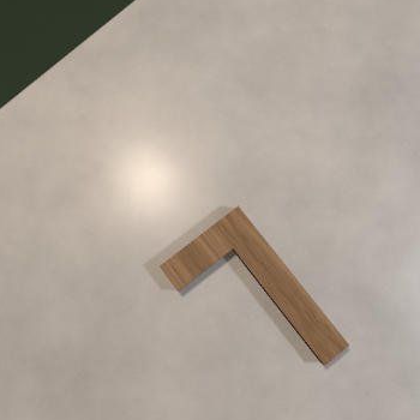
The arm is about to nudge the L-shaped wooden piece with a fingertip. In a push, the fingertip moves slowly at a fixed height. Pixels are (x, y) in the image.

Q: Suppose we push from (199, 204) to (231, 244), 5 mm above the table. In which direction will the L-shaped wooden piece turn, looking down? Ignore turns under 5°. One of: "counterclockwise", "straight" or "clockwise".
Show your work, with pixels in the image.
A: In the image, it goes mostly down.
The center of mass is at (255, 276).
The push's line passes through the center of mass.
Pushing down, through the center of mass, slides it with almost no turn.
Answer: straight
